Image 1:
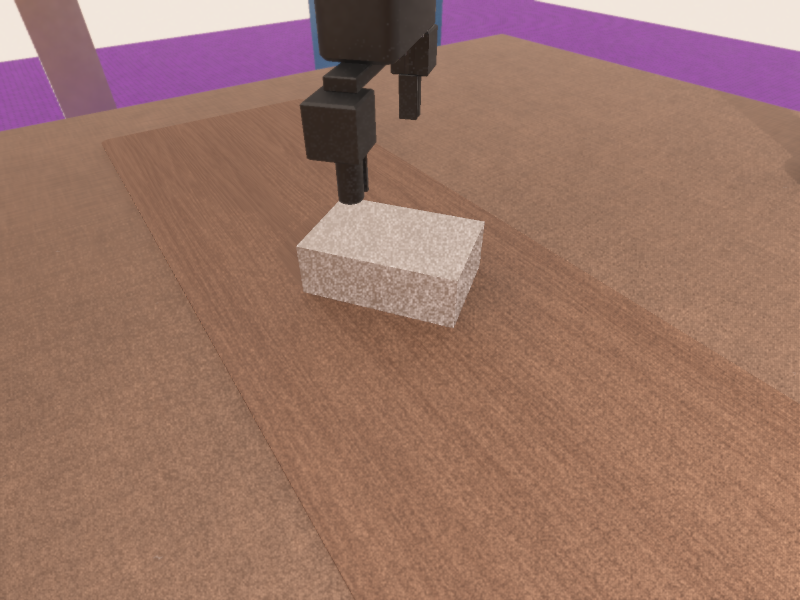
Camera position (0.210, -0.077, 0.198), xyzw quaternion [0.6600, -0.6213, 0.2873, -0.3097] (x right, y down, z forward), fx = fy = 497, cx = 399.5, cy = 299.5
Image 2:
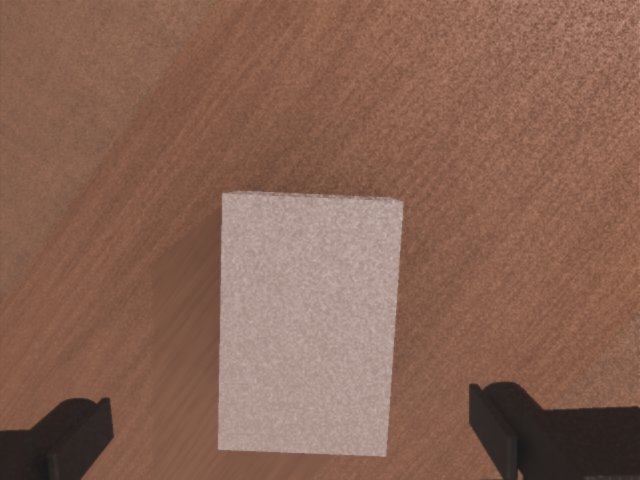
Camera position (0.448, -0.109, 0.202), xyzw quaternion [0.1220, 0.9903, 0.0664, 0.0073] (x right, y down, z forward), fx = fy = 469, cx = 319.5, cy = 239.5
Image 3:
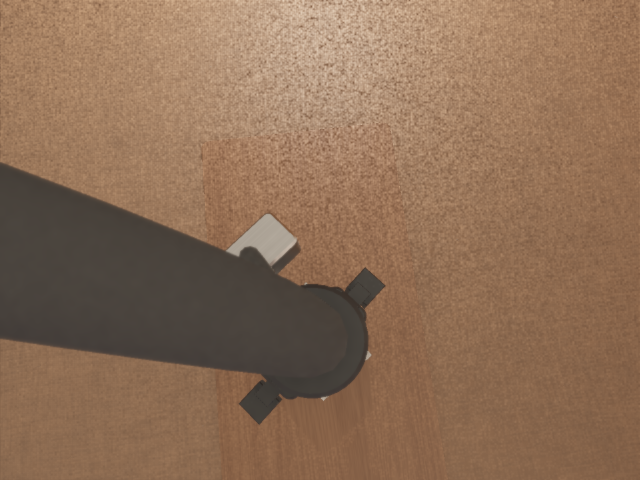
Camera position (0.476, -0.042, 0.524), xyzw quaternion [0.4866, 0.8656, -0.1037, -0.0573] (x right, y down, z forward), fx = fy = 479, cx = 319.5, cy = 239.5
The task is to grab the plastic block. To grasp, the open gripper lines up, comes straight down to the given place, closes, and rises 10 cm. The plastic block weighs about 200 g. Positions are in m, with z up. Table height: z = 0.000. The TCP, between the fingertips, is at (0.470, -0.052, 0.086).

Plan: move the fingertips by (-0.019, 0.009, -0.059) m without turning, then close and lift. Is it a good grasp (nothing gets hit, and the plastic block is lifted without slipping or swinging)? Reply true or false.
false
